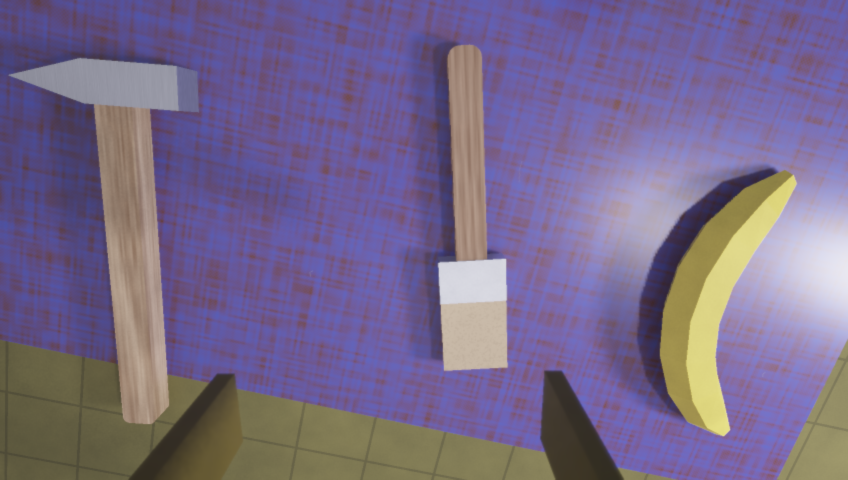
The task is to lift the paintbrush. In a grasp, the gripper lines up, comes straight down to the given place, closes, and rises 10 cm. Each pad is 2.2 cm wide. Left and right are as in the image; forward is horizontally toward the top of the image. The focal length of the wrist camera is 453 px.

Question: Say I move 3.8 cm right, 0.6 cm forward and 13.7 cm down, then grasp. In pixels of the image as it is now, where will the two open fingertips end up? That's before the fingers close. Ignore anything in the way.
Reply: (399, 256) and (548, 254)

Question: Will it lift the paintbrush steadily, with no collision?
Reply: No.
